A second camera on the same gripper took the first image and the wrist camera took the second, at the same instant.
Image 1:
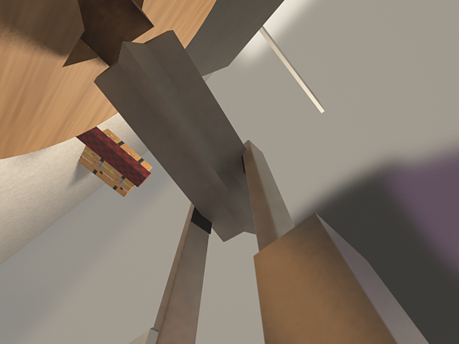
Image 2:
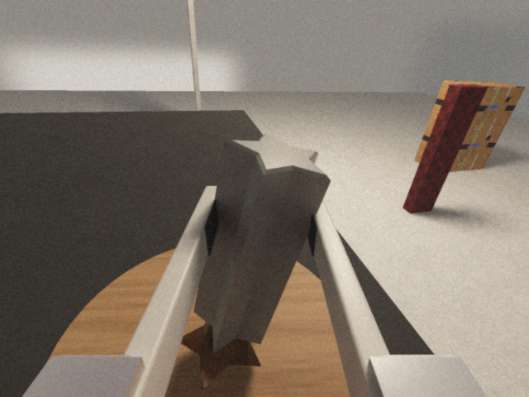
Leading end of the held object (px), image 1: (135, 58)
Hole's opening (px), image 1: (115, 28)
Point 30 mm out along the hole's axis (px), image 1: (169, 84)
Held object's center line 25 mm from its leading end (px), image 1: (168, 104)
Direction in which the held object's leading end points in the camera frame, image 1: [-0.53, -0.79, -0.31]
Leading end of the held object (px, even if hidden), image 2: (231, 319)
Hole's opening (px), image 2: (222, 338)
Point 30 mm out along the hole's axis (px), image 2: (220, 306)
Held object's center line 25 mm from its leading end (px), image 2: (239, 291)
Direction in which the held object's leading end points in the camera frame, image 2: [-0.25, 0.83, 0.49]
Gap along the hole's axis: 10.0 mm
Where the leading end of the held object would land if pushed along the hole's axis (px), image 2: (231, 329)
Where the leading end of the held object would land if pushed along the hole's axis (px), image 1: (118, 40)

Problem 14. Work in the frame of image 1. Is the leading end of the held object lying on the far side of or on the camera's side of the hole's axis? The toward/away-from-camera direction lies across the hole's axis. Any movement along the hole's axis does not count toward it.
Far side

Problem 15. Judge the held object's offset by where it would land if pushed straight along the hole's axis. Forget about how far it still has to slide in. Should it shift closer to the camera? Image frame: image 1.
Yes

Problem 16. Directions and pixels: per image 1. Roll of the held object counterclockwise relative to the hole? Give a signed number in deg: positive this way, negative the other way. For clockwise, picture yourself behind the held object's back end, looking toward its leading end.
-3.5

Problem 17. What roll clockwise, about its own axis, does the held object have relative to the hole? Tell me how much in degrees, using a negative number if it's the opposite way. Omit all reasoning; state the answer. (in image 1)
3.5

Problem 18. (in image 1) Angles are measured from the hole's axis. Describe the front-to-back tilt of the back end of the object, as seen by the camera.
Leaning away from the camera

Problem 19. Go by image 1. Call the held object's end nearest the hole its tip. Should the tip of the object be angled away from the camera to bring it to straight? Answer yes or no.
yes

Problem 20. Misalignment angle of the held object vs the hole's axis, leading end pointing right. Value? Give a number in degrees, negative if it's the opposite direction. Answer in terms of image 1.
11.0

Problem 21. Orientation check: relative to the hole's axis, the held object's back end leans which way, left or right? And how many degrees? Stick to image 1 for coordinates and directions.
11.0 deg left

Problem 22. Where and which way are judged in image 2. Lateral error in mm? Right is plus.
5.3 mm

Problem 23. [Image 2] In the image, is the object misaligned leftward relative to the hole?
No
